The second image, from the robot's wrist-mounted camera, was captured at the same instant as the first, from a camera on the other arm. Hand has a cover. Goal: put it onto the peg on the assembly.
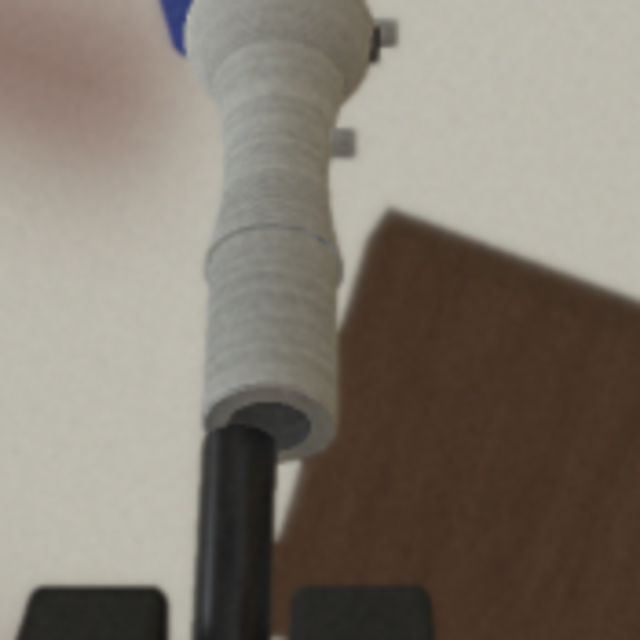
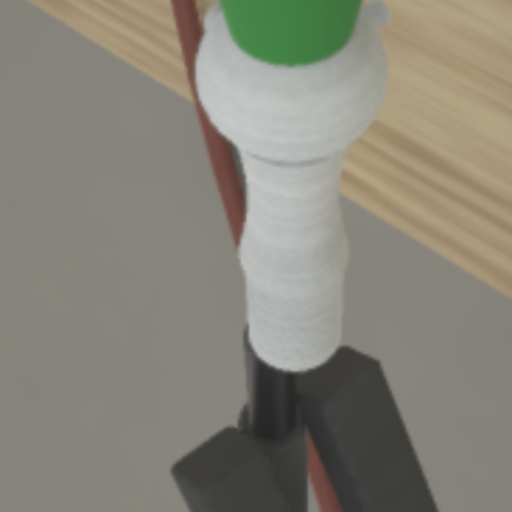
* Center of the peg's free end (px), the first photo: (239, 447)
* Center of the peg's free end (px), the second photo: (269, 335)
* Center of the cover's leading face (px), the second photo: (295, 332)
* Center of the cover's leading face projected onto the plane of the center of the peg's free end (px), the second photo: (295, 335)
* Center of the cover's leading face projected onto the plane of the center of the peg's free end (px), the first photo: (269, 434)
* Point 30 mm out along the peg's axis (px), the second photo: (262, 175)
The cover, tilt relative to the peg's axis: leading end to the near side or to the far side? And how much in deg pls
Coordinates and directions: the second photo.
0°
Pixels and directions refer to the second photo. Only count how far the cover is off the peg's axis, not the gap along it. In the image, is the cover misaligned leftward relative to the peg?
No
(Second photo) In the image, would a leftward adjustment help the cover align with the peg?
Yes
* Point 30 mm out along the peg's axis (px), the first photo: (250, 171)
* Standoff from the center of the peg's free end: 0.7 mm
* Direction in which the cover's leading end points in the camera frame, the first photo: [0.00, 0.80, -0.60]
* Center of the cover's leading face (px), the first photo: (269, 427)
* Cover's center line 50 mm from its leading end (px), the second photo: (291, 26)
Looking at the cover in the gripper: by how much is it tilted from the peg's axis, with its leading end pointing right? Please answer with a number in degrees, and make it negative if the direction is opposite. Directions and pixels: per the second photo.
0
